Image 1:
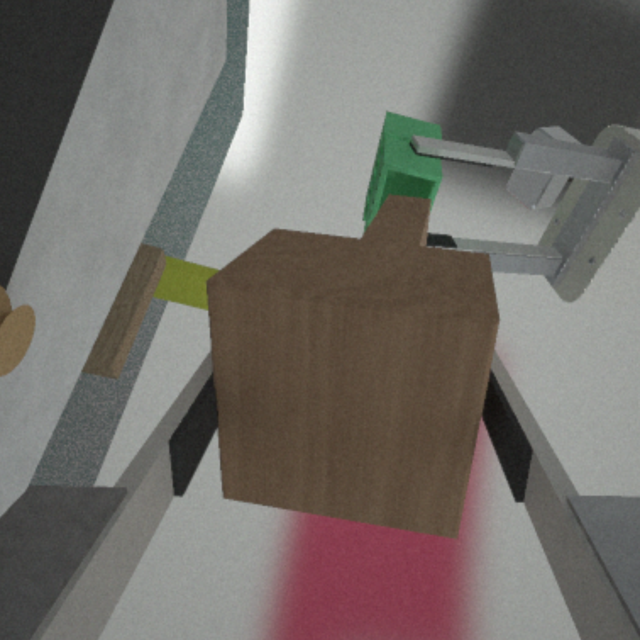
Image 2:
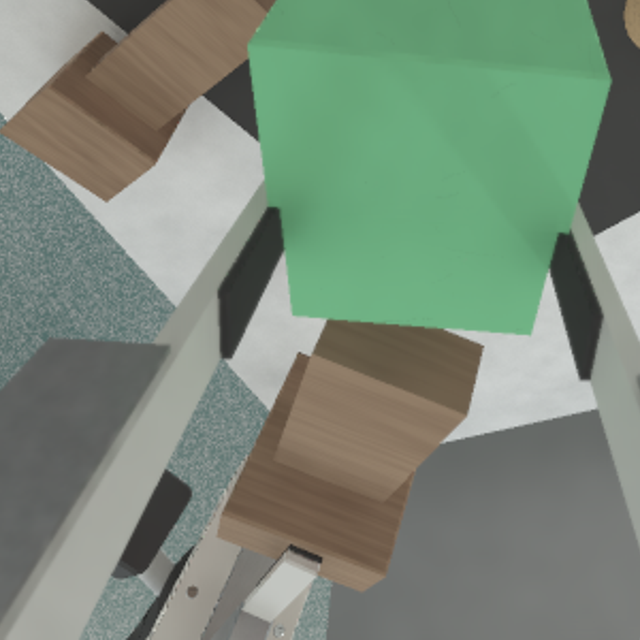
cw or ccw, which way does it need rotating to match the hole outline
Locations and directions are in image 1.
cw
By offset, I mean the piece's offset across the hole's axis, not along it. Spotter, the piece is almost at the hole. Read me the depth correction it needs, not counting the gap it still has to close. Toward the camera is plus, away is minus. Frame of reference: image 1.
-1.8 mm
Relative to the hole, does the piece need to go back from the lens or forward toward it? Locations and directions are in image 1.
Back from the lens, 1.8 mm.
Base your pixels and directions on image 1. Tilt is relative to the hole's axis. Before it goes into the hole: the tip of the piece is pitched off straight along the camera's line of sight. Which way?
Away from the lens
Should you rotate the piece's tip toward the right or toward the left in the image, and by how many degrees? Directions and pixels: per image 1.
Toward the left, 6°
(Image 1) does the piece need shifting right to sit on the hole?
no
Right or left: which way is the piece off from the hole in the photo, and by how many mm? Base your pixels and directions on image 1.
Right, 3.3 mm
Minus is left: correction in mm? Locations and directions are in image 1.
-3.3 mm
